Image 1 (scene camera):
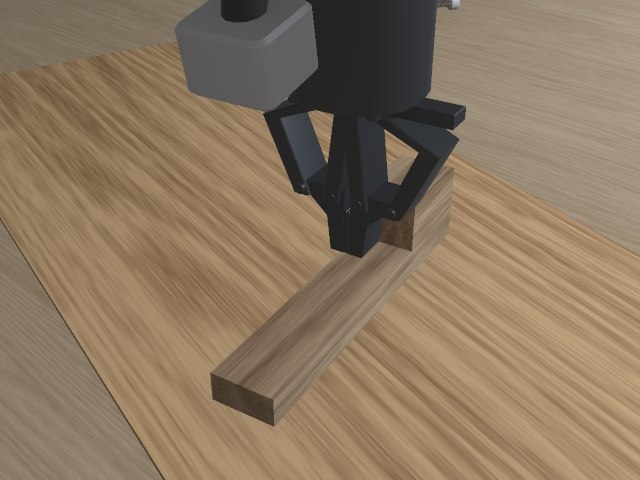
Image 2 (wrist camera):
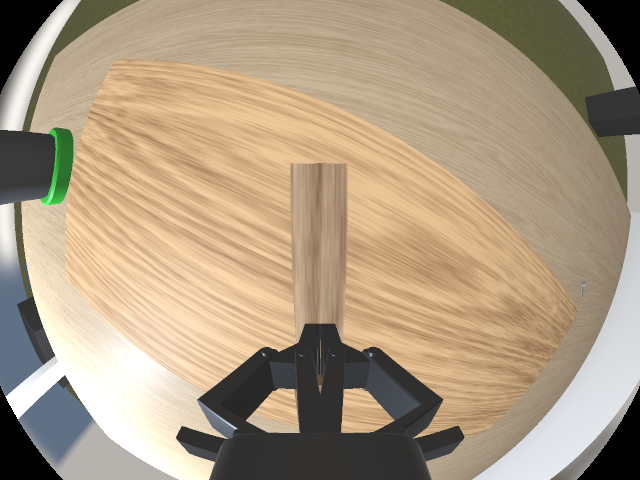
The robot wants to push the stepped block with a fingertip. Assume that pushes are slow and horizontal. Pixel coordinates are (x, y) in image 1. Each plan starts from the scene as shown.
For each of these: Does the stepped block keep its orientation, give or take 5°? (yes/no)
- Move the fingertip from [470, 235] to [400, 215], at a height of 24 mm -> no
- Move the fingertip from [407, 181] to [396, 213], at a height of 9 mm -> yes
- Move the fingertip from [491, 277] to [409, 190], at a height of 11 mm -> no
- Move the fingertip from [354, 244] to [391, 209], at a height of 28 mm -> yes
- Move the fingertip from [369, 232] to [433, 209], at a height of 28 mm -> yes
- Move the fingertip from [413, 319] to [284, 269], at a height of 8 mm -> no
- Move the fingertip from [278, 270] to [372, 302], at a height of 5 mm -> no
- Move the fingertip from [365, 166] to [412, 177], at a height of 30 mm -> no
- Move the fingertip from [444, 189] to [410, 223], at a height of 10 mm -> yes
